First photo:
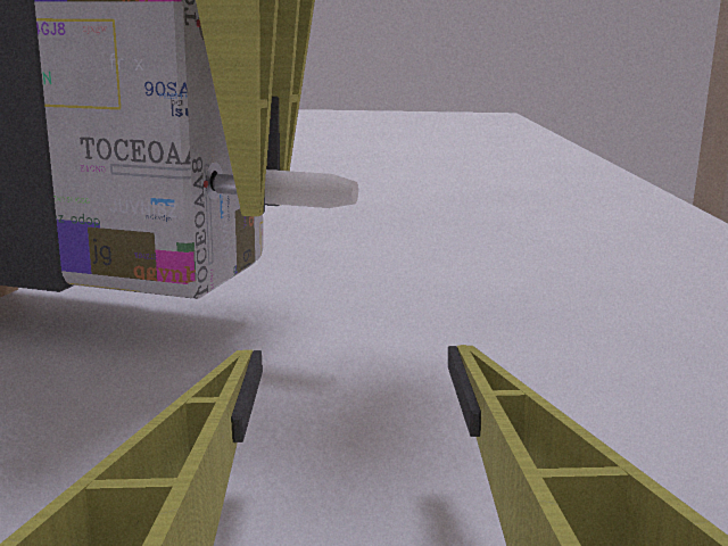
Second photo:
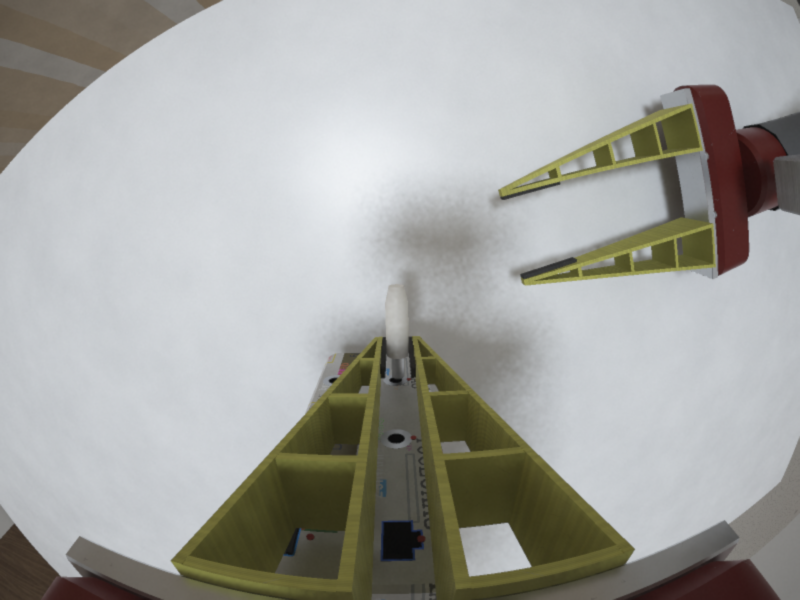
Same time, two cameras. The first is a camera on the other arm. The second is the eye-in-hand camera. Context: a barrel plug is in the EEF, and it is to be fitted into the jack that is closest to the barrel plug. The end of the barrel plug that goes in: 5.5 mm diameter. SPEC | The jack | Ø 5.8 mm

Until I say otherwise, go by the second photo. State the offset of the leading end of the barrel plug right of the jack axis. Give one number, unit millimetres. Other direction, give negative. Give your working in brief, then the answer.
Leading end at (398, 377), jack at (395, 380)
Gap along the axis ≈ 1.0 mm
Pushed straight in, it lands at (398, 379)
Its miss has a component of 2.6 px right
Scale that way ≈ 2.28 px/mm
Offset = 2.6 / 2.28 = 1.1 mm
So: 1.1
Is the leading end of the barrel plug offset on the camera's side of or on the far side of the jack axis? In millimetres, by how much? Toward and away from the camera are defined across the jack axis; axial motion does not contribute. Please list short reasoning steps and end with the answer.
The second photo: leading end at (398, 377), jack at (395, 380)
The first photo: leading end at (215, 183), jack at (214, 180)
Let g be the gap along the axis, d the offset away from the second photo's camera, and s the offset to the right in the second photo
s ≈ 1.2 mm
In the second photo it looks 1.1 mm out along the axis: 0.88 g + 0.47 d = 1.1
In the first photo it looks 0.7 mm across the axis (down is positive): 0.98 d + 0.19 s = 0.7
Solving: g = 1.0 mm, d = 0.5 mm
So: far side, 0.5 mm
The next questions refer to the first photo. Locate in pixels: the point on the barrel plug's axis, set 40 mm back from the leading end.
(351, 192)
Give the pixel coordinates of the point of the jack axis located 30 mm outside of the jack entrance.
(314, 187)
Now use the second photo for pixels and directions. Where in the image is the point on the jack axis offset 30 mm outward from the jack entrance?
(394, 314)
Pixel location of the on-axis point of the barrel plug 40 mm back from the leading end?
(396, 288)
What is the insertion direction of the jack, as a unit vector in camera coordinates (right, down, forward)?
[0.02, 0.96, 0.26]
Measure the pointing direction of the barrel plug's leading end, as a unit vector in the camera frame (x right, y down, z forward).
[0.02, 0.96, 0.26]
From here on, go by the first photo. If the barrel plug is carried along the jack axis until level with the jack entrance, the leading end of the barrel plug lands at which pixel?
(212, 183)
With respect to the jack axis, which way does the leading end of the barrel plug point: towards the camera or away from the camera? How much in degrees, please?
0°
